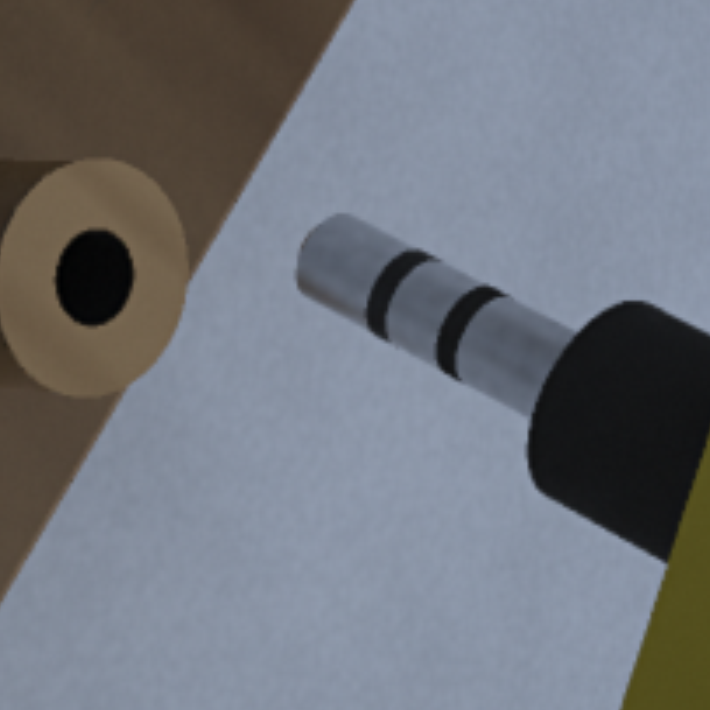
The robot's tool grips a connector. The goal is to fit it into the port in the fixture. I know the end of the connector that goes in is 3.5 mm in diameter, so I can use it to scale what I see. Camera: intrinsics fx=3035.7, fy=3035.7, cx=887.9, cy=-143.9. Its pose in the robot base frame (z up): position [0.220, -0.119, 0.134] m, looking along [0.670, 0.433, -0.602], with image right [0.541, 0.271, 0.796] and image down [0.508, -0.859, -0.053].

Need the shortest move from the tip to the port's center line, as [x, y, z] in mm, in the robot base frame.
[-2.1, -2.3, 0.0]

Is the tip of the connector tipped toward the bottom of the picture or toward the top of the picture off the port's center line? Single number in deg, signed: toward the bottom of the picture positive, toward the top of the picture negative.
-20

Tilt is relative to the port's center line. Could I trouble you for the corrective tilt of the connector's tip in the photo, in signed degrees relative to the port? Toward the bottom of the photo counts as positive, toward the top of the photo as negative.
+20°

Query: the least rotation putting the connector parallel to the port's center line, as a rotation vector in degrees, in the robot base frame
[-16, -14, 0]

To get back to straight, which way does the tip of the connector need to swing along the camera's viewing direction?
Away from the camera

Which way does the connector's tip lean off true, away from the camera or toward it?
Toward

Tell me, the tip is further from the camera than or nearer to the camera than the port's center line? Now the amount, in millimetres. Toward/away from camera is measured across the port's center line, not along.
Further, 2.8 mm

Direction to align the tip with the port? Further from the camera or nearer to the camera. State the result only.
Nearer
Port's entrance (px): (94, 277)
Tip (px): (320, 251)
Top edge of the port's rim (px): (98, 228)
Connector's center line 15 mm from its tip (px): (621, 411)
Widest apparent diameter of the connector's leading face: 66 px
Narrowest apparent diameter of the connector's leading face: 39 px
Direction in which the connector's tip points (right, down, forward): [-0.80, -0.31, 0.51]
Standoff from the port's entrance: 9.6 mm
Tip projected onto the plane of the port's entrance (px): (154, 245)
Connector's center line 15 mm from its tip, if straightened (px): (616, 262)
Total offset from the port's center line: 3.1 mm
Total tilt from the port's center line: 21°
